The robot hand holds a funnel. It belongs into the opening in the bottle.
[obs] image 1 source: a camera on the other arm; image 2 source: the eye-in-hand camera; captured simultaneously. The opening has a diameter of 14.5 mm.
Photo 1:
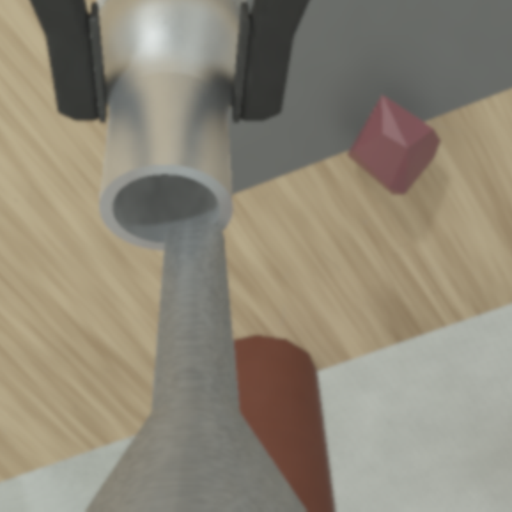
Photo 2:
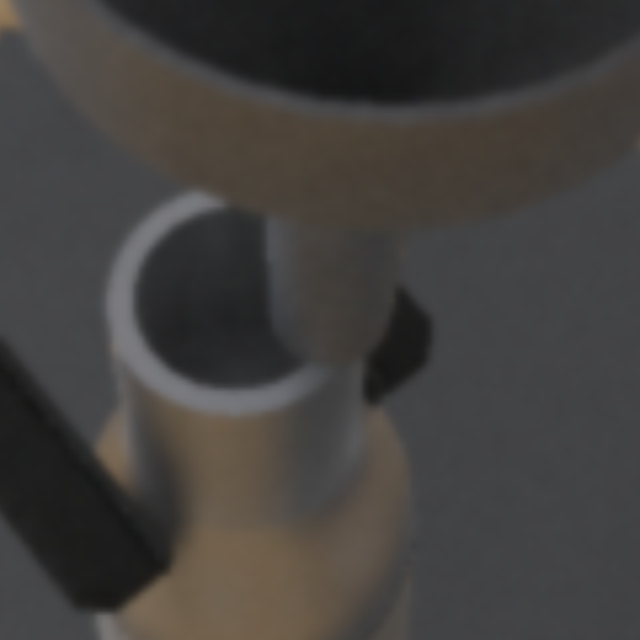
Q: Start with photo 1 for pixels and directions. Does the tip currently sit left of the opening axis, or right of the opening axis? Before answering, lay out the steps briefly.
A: Tip at (194, 237), opening at (166, 210)
Gap along the axis ≈ 0.4 mm
Pushed straight in, it lands at (194, 235)
Its miss has a component of 28.8 px right
Scale that way ≈ 7.33 px/mm
Offset = 28.8 / 7.33 = 3.9 mm
=> right
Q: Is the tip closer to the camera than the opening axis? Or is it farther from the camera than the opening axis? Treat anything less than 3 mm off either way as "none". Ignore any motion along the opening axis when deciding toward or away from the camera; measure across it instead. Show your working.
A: Photo 1: tip at (194, 237), opening at (166, 210)
Photo 2: tip at (330, 310), opening at (236, 295)
Let g be the gap along the axis, d the offset away from photo 1's camera, and s the offset to the right in photo 1
s ≈ 3.9 mm
In photo 1 it looks 3.6 mm out along the axis: 0.77 g + 0.63 d - 0.02 s = 3.6
In photo 2 it looks -1.5 mm out along the axis: 0.5 g - 0.7 d + 0.52 s = -1.5
Solving: g = 0.4 mm, d = 5.3 mm
=> farther
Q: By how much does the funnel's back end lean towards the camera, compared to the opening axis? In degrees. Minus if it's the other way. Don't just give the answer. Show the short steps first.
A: If it were straight, the funnel would be seen about 53° from end-on
It's seen about 56° from end-on
Its back end leans 56 - 53 = 3° farther from the camera, so its tip points closer to the camera
=> -3
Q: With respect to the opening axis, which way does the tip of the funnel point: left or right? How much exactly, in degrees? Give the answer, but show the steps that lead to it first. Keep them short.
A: Tip at (194, 237)
30 mm back along its center line: (195, 467)
If it were straight, that would be at (196, 461)
The difference has a component of 0.5 px left
At about 9.12 px/mm, that's 0.5 / 9.12 = 0.1 mm
Its back end leans asin(0.1 / 30) = 0° that way
=> 0 degrees
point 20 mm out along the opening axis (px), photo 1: (162, 346)
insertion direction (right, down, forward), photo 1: [0.02, -0.66, 0.75]
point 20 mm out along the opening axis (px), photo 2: (227, 134)
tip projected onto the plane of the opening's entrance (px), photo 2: (330, 313)
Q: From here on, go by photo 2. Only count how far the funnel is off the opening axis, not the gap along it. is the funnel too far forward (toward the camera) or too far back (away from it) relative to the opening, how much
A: too far forward, 1.7 mm
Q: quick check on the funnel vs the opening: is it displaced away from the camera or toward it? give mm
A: toward the camera, 1.7 mm
